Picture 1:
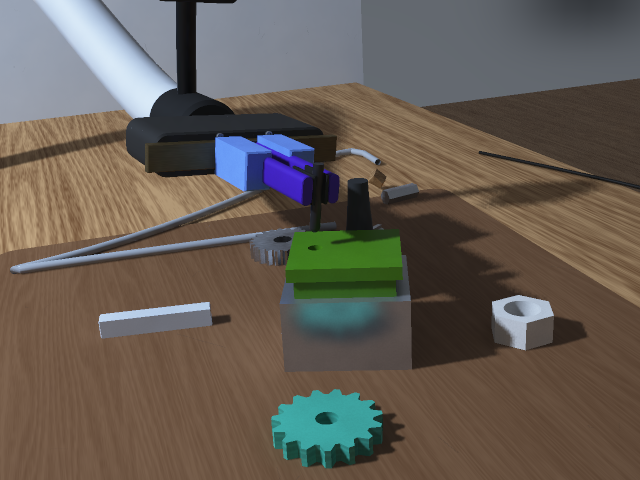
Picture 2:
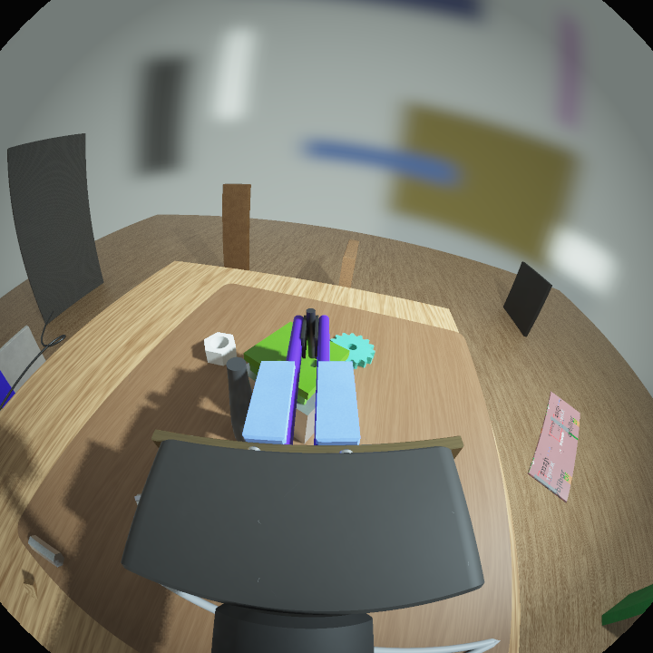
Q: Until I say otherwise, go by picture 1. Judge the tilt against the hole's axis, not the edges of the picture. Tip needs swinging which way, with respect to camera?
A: Away from the camera.
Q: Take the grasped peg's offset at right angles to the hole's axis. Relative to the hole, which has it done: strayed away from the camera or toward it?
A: away
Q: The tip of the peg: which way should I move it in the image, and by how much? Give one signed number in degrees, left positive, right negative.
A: -6°
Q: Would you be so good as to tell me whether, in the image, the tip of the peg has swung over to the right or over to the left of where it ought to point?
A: It has swung 6° over to the left.
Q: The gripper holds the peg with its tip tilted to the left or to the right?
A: The tip is tilted to the left.
